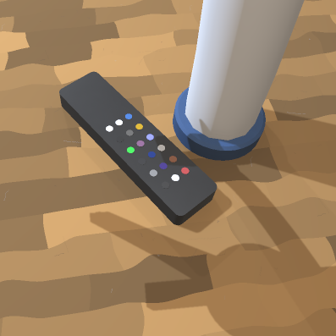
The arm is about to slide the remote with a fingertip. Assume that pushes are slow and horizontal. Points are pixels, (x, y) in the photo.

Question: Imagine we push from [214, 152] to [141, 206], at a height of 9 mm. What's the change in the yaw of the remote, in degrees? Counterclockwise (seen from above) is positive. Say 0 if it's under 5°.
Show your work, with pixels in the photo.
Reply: In the photo, it goes mostly left.
The center of mass is at [132, 141].
The push's line passes below the center of mass.
Pushing left, below the center of mass, turns it clockwise.
Answer: -35
